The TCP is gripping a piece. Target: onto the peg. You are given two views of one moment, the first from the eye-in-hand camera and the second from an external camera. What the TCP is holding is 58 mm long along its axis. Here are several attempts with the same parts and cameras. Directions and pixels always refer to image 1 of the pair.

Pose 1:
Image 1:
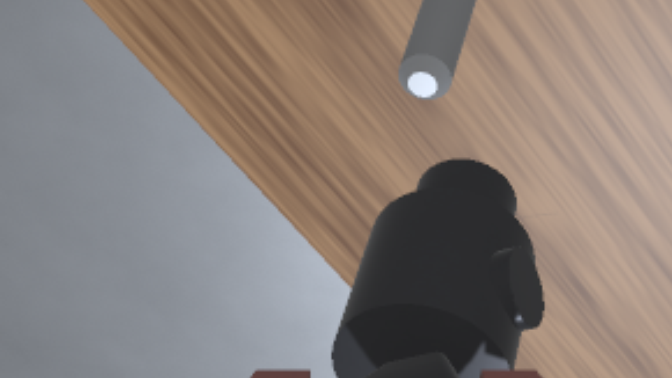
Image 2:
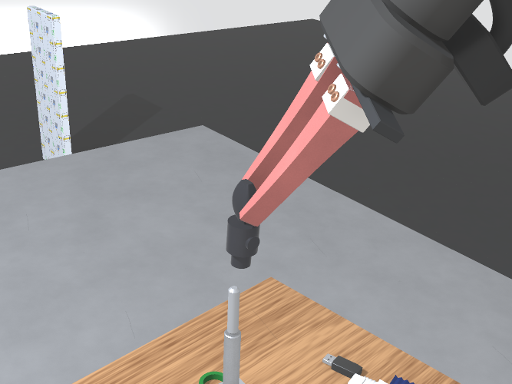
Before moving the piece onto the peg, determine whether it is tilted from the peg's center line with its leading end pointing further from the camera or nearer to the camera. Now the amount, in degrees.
Further, 2°
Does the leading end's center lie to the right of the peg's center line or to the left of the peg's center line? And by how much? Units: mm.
Right, 10 mm
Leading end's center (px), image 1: (466, 198)
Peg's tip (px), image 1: (422, 84)

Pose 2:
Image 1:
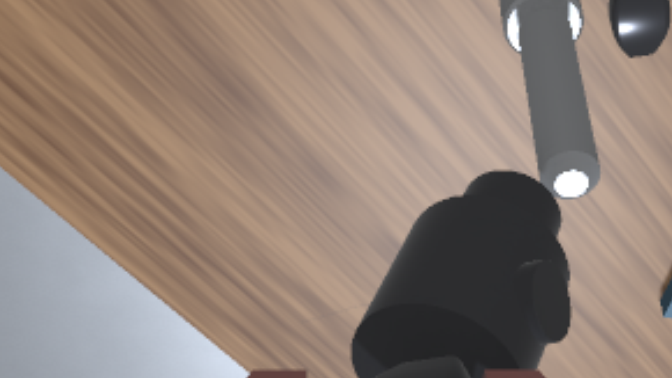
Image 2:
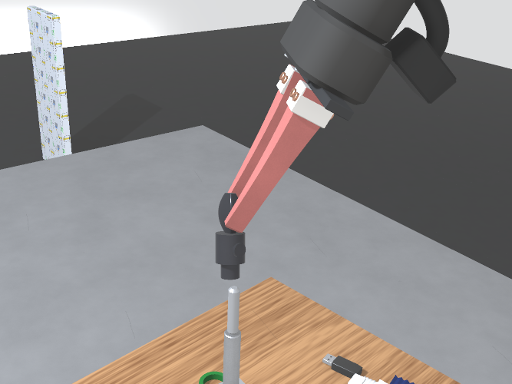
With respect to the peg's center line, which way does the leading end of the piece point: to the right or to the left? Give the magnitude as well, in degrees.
Right, 20°
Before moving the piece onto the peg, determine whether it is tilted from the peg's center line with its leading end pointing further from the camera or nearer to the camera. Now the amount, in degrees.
Further, 5°
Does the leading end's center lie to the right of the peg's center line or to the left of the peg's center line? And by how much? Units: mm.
Left, 8 mm
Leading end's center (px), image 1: (512, 211)
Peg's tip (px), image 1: (571, 184)

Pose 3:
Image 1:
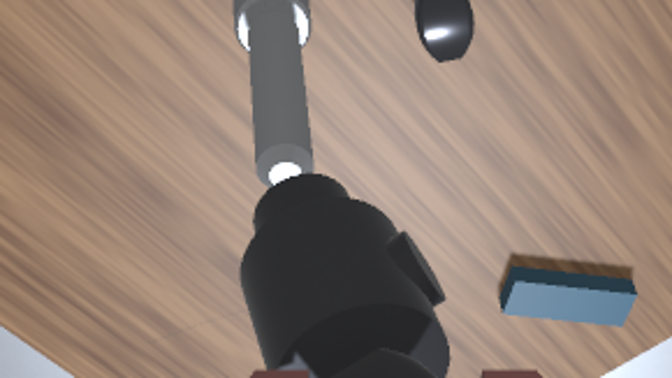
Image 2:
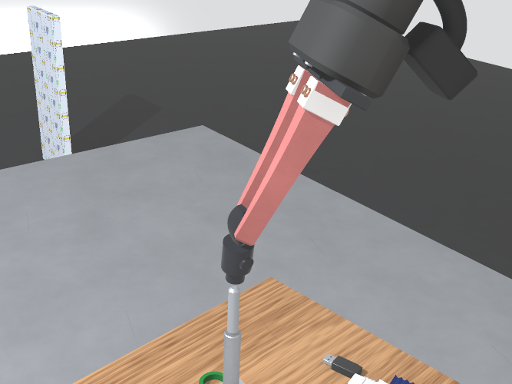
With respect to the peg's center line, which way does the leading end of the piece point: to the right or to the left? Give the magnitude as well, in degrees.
Left, 9°
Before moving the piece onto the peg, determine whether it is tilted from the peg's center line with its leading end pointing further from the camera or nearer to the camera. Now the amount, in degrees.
Further, 1°
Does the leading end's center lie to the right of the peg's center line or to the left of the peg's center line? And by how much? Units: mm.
Right, 2 mm
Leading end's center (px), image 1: (302, 214)
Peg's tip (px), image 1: (285, 175)

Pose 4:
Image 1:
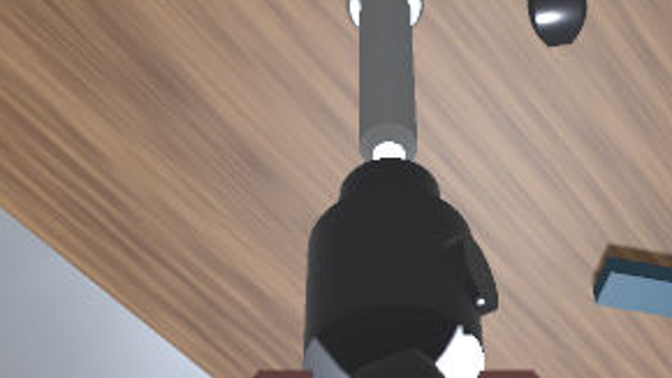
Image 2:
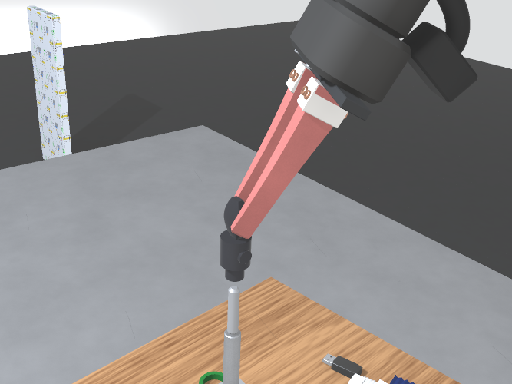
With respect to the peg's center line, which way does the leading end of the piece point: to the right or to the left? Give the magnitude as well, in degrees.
0°
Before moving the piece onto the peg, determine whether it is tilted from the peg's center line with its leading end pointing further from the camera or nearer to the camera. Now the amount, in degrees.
0°
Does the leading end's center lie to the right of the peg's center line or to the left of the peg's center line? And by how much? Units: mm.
0 mm
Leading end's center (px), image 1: (389, 196)
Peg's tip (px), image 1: (388, 155)
